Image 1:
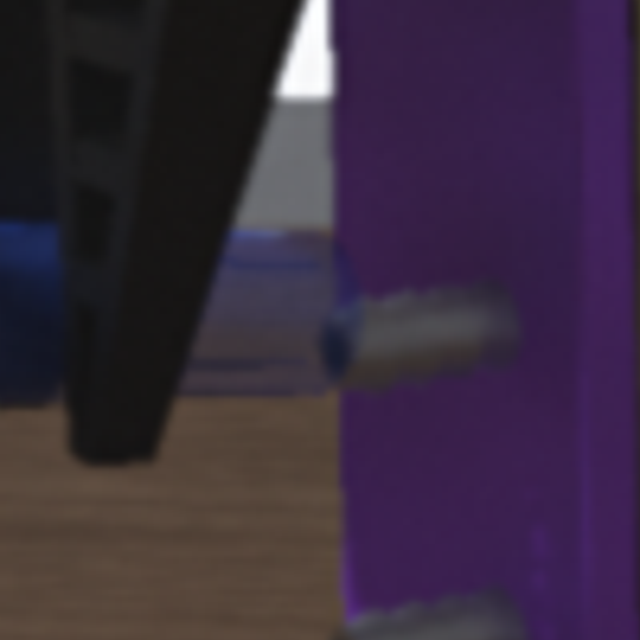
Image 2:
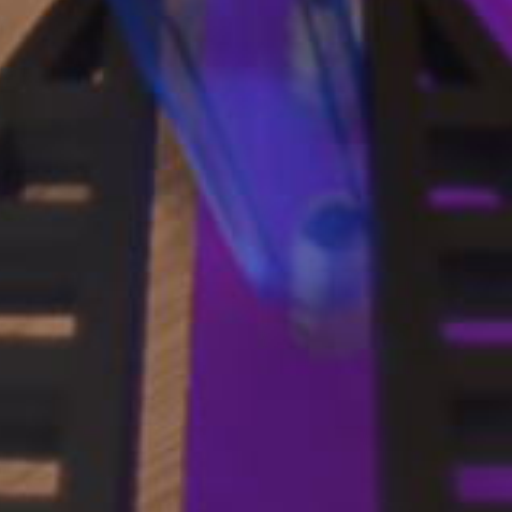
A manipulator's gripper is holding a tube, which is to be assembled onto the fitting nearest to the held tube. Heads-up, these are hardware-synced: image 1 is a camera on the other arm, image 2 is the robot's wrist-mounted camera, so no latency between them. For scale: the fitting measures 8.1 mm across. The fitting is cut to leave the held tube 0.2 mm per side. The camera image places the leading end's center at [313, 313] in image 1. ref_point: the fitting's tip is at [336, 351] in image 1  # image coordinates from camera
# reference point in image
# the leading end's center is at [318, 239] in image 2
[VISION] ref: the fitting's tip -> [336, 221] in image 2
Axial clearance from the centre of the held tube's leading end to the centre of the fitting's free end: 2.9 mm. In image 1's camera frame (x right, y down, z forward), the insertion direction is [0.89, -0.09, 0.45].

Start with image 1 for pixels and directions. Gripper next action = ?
Tilt the tube's tail end 7° toward the bottom of the picture and 12° away from the viewer, pivoting on its leading end. Move the tube 3.4 mm toward the bottom of the picture and 2.7 mm away from the viewer. Then push it straight on.
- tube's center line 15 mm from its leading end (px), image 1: [167, 313]
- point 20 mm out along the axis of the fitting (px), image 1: [119, 387]
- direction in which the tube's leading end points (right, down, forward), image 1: [0.79, 0.07, 0.61]
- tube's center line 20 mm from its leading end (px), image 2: [274, 115]
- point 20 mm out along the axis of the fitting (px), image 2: [343, 59]
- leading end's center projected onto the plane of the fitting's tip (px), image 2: [317, 259]
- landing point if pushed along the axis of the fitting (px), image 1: [344, 308]
